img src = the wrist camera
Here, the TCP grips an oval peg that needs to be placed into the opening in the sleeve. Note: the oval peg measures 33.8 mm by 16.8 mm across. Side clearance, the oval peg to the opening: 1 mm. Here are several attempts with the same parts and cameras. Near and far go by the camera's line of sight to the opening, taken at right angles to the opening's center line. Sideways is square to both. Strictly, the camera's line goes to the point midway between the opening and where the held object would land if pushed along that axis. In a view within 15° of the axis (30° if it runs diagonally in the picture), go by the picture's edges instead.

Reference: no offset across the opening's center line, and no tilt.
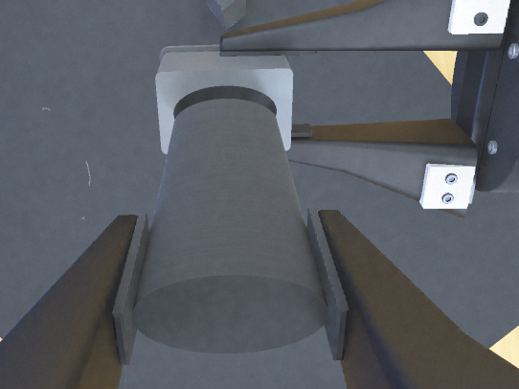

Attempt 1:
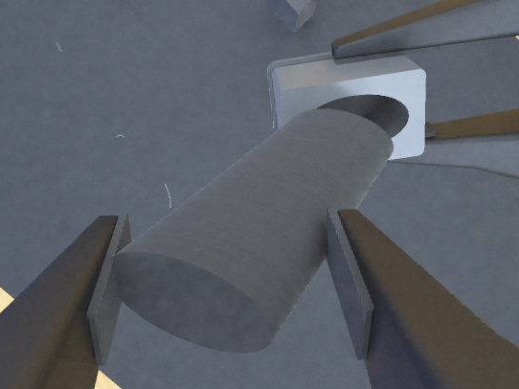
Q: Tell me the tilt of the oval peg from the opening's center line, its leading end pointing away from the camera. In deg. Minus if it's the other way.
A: +17
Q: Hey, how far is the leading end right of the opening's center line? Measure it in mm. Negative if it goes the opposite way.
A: -6
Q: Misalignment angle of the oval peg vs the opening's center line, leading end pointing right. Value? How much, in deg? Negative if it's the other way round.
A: +20
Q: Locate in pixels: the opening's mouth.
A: [353, 123]
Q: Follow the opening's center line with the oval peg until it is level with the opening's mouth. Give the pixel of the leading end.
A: [336, 129]
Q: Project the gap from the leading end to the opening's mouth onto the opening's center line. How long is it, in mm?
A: 8 mm

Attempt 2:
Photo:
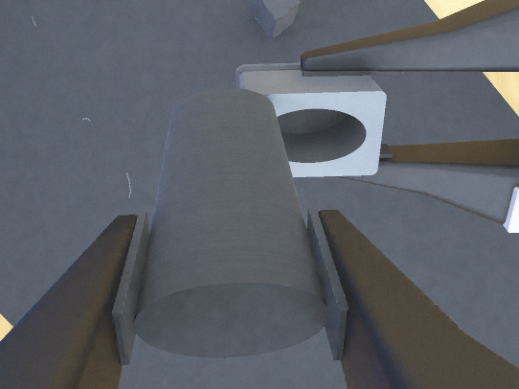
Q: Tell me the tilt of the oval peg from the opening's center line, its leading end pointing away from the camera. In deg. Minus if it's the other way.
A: -3
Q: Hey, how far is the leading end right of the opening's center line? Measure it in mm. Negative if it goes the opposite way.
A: -27
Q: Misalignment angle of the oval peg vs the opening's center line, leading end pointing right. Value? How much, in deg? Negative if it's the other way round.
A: 0
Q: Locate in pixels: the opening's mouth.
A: [312, 136]
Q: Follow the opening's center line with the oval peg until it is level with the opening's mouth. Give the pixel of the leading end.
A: [222, 113]
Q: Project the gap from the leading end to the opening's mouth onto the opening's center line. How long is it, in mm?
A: 1 mm

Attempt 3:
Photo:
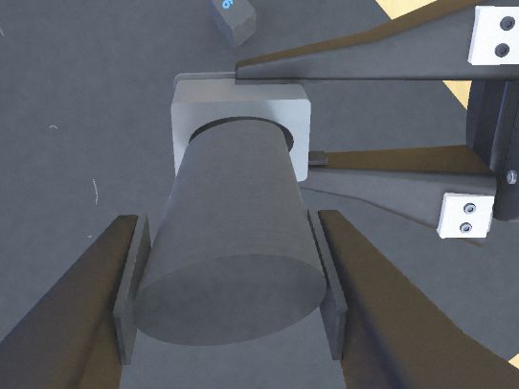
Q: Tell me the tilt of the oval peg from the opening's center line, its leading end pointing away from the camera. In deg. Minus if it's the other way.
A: +6
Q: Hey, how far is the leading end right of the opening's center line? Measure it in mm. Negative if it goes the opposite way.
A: -2
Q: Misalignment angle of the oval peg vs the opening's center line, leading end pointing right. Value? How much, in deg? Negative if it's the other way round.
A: +1
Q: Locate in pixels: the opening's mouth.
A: [241, 143]
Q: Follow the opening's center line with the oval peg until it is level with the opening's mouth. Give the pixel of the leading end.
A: [233, 142]
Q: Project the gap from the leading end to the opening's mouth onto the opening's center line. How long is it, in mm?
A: 4 mm

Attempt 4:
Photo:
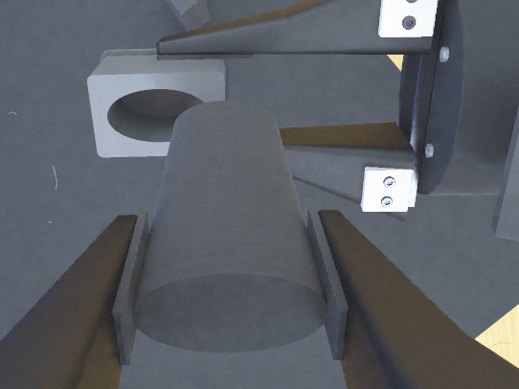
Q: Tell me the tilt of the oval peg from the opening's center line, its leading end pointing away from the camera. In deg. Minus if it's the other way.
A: 0
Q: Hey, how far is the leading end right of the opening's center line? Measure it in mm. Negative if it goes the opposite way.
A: +23
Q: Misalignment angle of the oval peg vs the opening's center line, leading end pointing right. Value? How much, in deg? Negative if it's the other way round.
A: 0
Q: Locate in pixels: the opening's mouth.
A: [158, 116]
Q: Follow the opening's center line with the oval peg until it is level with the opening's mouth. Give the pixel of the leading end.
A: [225, 115]
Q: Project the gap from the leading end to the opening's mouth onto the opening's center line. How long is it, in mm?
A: 11 mm

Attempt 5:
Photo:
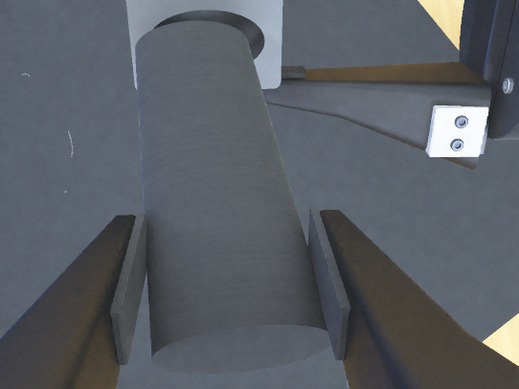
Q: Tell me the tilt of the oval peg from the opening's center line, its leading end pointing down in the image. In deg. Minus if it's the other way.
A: -20
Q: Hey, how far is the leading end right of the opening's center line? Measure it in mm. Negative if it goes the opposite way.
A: -4
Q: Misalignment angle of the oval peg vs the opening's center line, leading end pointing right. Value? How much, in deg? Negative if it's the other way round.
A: -7
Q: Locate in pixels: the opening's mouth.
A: [206, 42]
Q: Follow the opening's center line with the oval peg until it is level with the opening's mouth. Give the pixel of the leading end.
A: [192, 43]
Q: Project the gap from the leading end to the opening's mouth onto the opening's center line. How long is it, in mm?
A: Can't tell exactly when looking along the axis: about 0 to 9 mm. A side view would settle it.

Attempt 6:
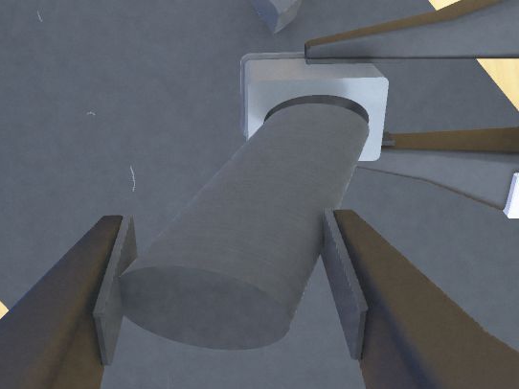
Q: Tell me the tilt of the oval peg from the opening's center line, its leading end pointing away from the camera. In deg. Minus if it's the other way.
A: +10
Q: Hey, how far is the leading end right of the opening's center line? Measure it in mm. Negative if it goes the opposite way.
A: -1
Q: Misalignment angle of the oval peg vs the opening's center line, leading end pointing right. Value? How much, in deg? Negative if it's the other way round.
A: +18
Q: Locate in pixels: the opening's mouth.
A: [316, 122]
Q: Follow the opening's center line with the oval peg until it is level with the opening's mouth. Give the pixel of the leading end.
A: [310, 118]
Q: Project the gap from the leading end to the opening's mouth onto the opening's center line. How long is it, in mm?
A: 11 mm

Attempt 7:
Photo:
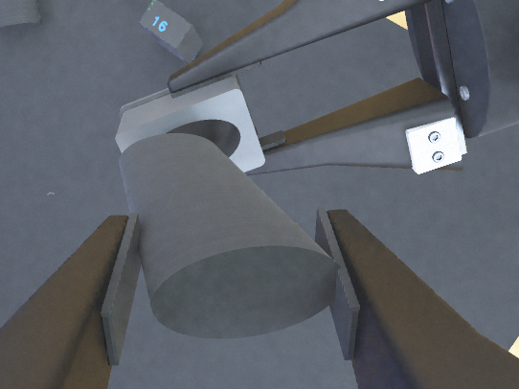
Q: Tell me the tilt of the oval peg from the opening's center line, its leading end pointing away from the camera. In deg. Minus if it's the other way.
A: +6
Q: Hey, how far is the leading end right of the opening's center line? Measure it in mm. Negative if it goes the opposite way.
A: -7
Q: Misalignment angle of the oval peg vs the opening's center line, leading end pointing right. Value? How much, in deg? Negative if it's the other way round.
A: -8
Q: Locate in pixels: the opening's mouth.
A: [191, 150]
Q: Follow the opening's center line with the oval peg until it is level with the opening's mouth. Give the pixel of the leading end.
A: [170, 149]
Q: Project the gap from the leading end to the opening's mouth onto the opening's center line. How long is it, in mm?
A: 10 mm
